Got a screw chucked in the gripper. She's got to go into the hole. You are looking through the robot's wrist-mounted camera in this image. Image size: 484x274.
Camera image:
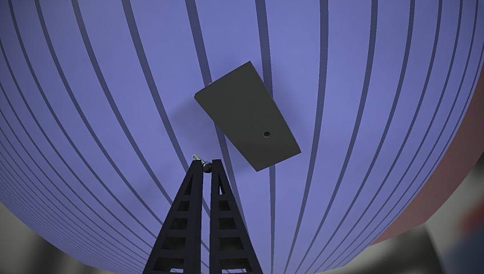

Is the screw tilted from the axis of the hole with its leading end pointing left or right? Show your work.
Leading end at [194, 156]
20 mm back along its center line: [205, 165]
If it were straight, that would be at [190, 182]
The difference has a component of 16.2 px right
At about 1.92 px/mm, that's 16.2 / 1.92 = 8.4 mm
Its rear end leans asin(8.4 / 20) = 25° that way, so its leading end points left
Final answer: Left
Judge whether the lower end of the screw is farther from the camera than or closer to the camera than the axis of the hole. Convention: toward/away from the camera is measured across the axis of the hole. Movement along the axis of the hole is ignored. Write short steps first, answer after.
Leading end at [194, 156], hole at [266, 134]
Gap along the axis ≈ 1.0 mm
Pushed straight in, it lands at [195, 154]
Its miss has a component of 20.5 px farther from the camera
Scale that way ≈ 1.33 px/mm
Offset = 20.5 / 1.33 = 15.4 mm
Final answer: Farther
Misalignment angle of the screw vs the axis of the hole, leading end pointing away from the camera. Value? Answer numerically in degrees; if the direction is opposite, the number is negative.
30
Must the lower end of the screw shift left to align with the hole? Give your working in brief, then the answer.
Leading end at [194, 156], hole at [266, 134]
Gap along the axis ≈ 1.0 mm
Pushed straight in, it lands at [195, 154]
Its miss has a component of 72.4 px left
Scale that way ≈ 1.77 px/mm
Offset = 72.4 / 1.77 = 40.9 mm
Final answer: No
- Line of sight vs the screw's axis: 21°
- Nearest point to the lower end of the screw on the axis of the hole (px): [267, 135]
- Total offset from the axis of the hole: 43.7 mm
